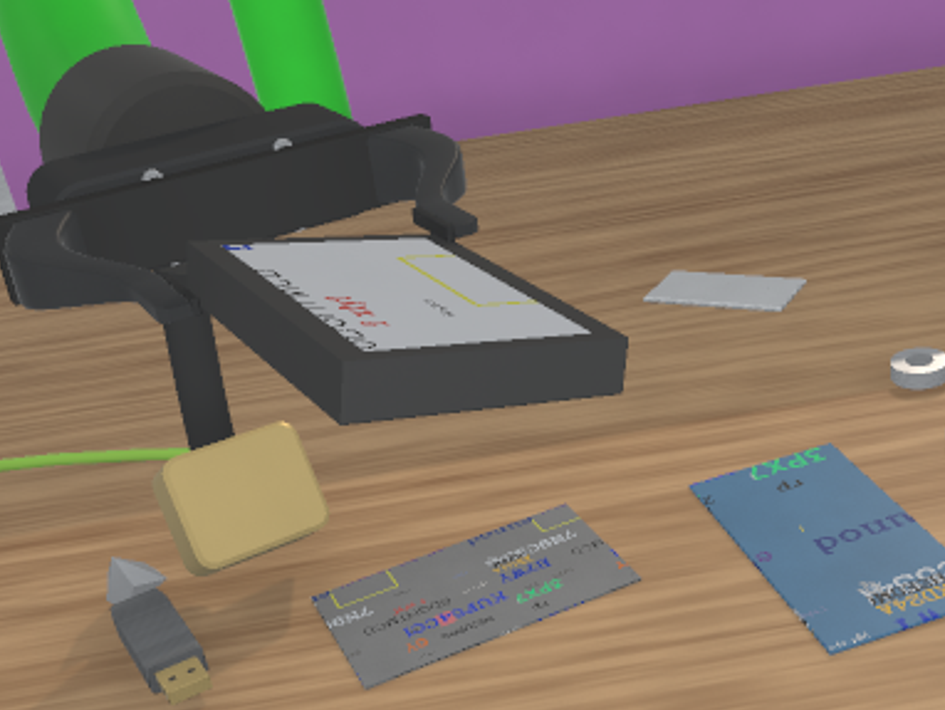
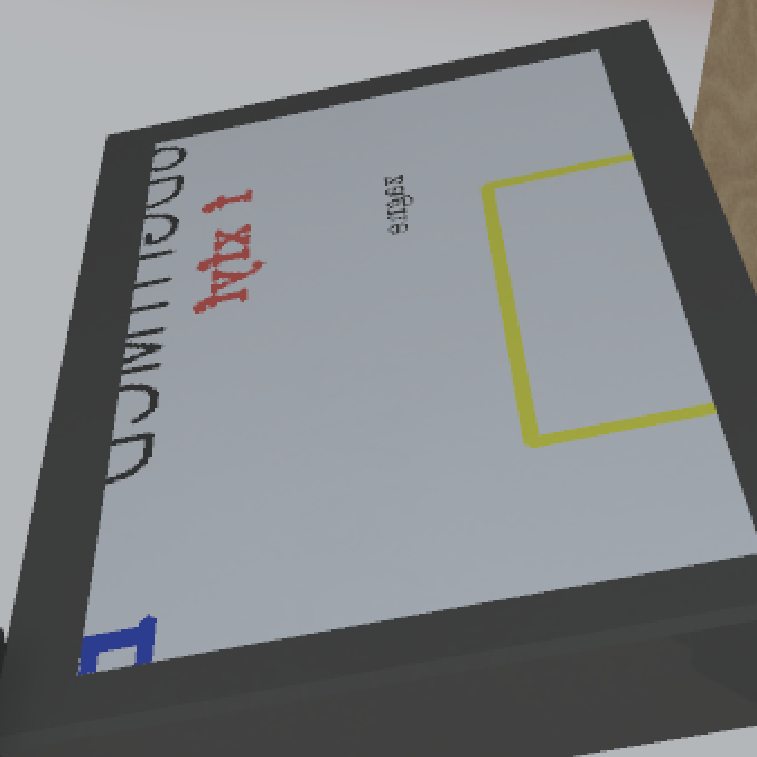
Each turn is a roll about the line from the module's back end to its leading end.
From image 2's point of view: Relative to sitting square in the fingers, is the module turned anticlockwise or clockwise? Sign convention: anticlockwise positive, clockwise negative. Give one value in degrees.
13
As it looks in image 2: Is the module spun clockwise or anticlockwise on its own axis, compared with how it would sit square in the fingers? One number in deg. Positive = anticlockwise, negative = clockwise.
13
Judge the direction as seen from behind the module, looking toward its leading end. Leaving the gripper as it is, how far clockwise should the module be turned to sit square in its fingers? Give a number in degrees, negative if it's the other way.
13
